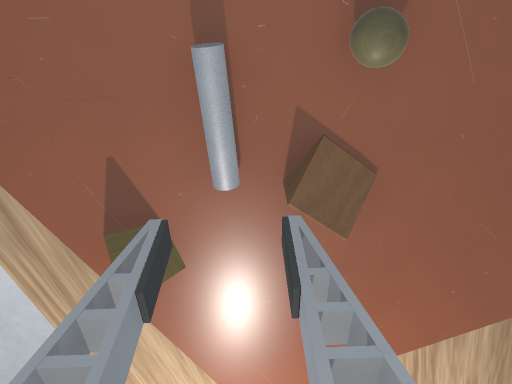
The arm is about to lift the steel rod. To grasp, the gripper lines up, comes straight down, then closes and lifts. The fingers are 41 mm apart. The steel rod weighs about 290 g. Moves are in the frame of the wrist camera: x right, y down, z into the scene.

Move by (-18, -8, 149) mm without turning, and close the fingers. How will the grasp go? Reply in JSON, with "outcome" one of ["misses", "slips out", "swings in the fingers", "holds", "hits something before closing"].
{"outcome": "misses"}
